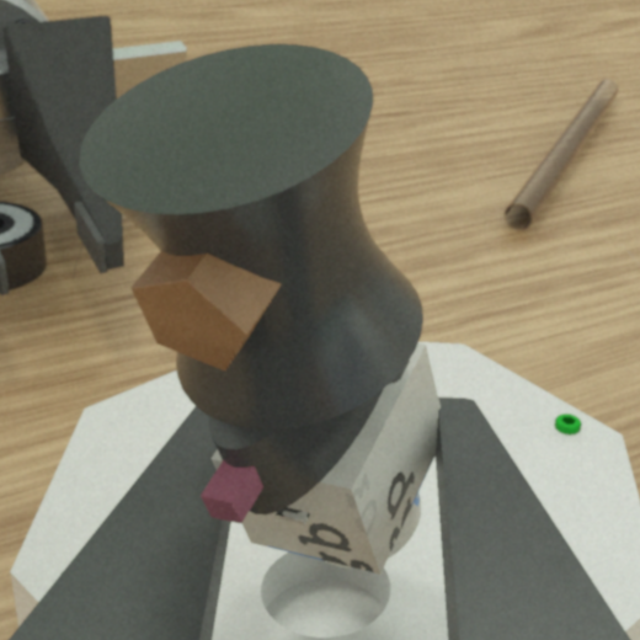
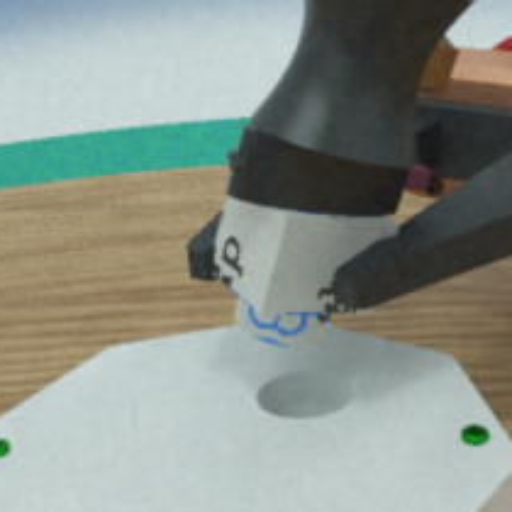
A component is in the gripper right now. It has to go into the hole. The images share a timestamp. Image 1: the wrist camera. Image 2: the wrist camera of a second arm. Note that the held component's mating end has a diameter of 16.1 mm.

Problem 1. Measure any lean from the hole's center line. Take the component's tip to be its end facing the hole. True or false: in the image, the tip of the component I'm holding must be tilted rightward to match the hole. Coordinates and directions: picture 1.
False
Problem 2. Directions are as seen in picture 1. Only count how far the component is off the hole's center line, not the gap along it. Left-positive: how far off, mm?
-4 mm
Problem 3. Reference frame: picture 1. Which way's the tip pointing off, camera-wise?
Away from the camera.
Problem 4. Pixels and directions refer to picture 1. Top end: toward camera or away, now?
toward
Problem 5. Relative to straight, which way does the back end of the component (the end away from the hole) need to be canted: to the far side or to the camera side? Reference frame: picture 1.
Far side
